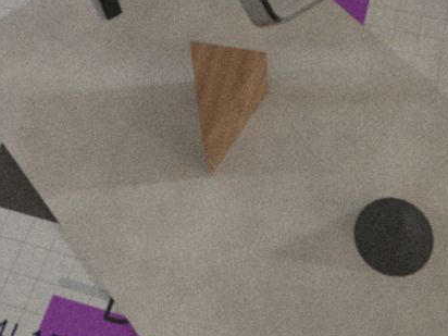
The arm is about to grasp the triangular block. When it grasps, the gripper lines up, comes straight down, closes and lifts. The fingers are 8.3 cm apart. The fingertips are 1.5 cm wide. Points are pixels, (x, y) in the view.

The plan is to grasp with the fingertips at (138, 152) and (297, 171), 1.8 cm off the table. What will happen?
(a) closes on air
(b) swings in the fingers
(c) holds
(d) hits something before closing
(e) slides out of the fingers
c
